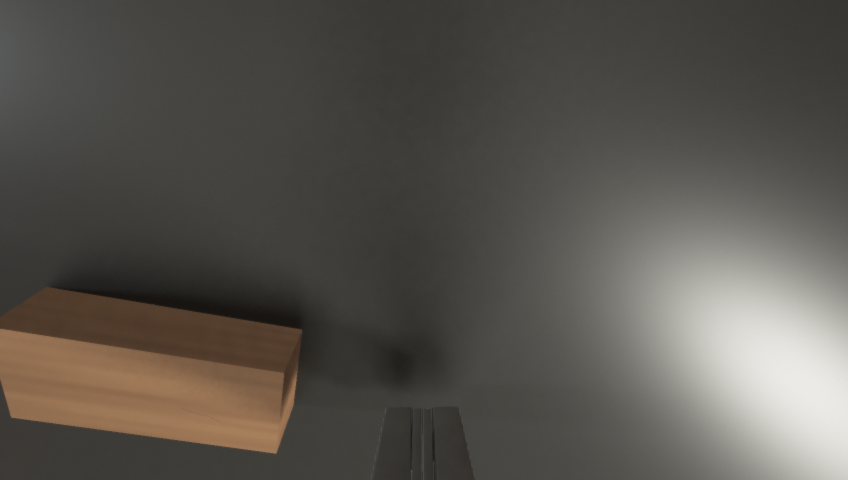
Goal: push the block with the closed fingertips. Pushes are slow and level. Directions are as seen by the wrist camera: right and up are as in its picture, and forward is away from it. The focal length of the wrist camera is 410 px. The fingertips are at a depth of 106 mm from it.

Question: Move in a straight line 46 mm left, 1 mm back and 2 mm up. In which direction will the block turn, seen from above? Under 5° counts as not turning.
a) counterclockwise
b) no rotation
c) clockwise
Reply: c

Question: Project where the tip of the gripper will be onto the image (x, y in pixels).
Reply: (240, 420)

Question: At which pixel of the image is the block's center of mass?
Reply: (163, 371)

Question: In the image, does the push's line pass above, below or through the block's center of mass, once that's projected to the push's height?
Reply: Below it
